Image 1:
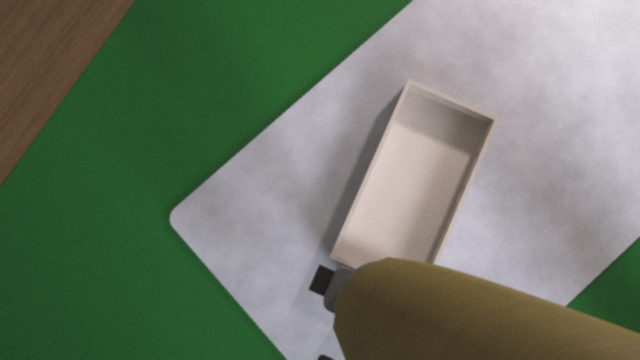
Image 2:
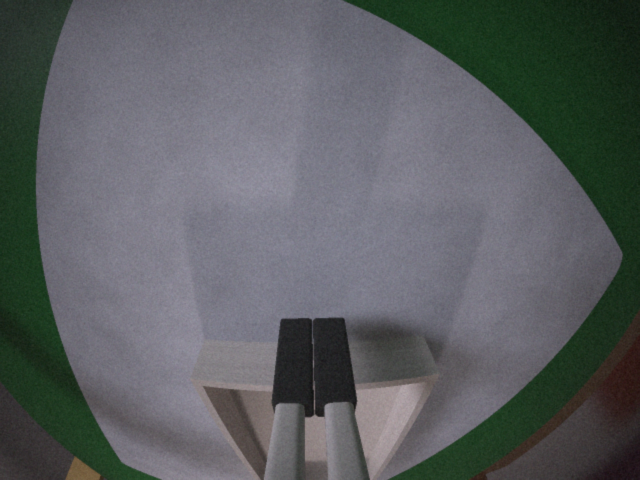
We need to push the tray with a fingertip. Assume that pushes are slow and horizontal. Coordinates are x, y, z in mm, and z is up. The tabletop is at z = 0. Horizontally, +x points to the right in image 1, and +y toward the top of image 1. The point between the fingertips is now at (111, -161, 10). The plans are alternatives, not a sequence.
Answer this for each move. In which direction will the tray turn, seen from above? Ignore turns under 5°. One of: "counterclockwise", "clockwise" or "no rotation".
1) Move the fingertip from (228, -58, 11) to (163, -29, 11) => counterclockwise
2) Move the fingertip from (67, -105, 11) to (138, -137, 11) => counterclockwise
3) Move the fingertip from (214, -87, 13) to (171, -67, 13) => no rotation
